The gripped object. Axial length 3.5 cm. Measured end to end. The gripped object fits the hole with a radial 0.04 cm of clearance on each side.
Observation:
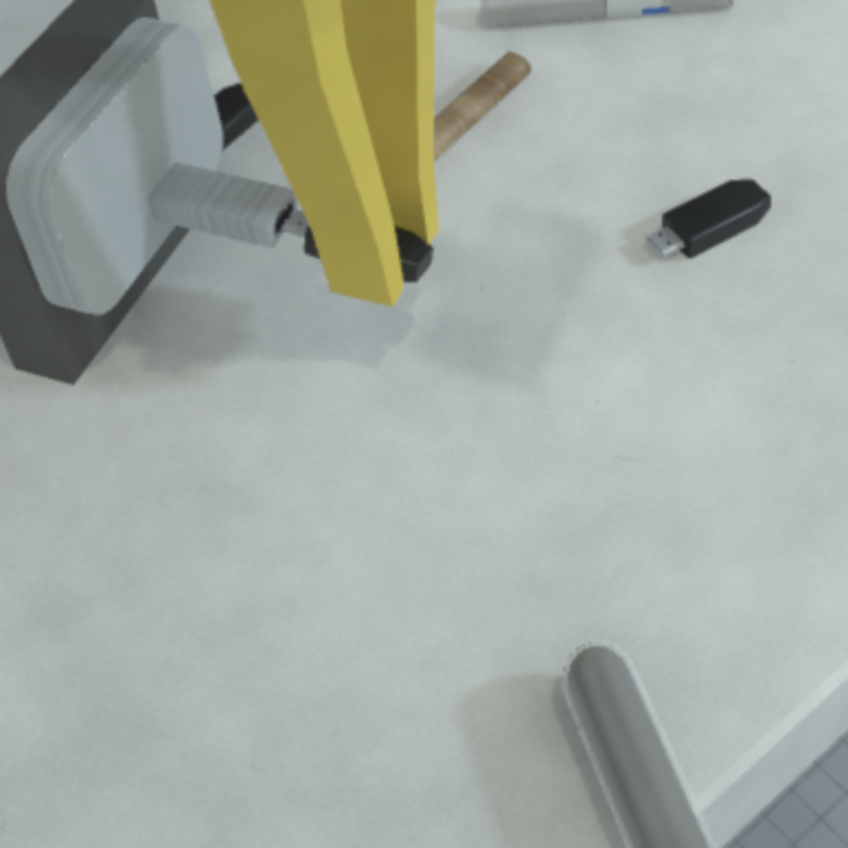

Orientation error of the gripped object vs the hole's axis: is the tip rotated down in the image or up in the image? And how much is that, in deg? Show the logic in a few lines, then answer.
Tip at (290,220)
30 mm back along its center line: (404,257)
If it were straight, that would be at (404,247)
The difference has a component of 10.5 px down in the image
At about 4.24 px/mm, that's 10.5 / 4.24 = 2.5 mm
Its back end leans asin(2.5 / 30) = 5° that way, so its tip points up in the image
Final answer: up, 5°

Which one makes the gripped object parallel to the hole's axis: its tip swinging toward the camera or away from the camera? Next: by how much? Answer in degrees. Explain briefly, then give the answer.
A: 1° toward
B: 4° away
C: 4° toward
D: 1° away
Tip at (290,220)
30 mm back along its center line: (404,257)
If it were straight, that would be at (404,247)
The difference has a component of 3.1 px away from the camera
At about 1.52 px/mm, that's 3.1 / 1.52 = 2.0 mm
Its back end leans asin(2.0 / 30) = 4° that way, so its tip points toward the camera
Final answer: B
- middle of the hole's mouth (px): (283,218)
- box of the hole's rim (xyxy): [274, 204, 292, 233]
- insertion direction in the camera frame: [-0.94, -0.21, 0.26]
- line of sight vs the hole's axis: 65°
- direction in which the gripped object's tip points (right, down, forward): [-0.94, -0.29, 0.20]
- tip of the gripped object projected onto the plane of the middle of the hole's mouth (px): (283,218)
